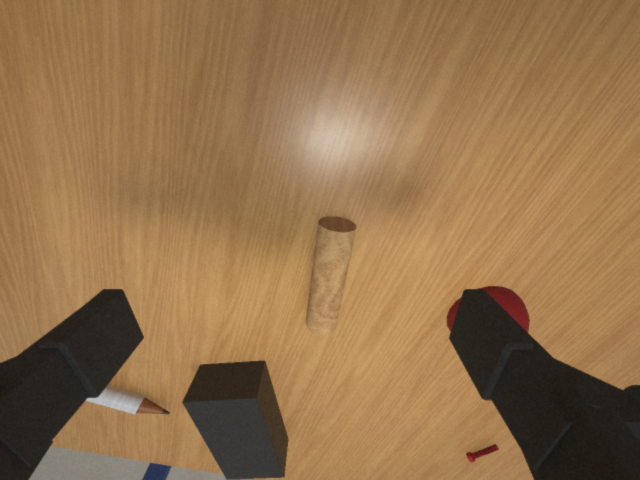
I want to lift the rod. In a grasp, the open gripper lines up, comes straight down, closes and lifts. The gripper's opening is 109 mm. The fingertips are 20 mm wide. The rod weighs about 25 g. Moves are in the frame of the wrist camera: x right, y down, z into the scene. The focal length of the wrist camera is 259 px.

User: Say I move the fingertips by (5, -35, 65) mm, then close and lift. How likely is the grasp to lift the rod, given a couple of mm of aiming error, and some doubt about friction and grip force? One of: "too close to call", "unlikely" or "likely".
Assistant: unlikely

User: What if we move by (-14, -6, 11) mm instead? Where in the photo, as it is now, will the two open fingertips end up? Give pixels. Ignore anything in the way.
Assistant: (117, 290) and (402, 290)

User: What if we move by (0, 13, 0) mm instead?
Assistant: (135, 353) and (454, 354)

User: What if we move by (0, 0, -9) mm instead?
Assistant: (114, 322) and (470, 323)

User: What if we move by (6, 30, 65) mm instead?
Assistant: (223, 333) and (407, 333)

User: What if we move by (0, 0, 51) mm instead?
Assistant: (202, 287) and (405, 287)

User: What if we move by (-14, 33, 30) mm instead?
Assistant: (151, 366) and (389, 367)

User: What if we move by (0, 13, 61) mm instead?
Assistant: (210, 306) and (399, 306)

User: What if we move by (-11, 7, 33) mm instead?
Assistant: (162, 309) and (394, 310)
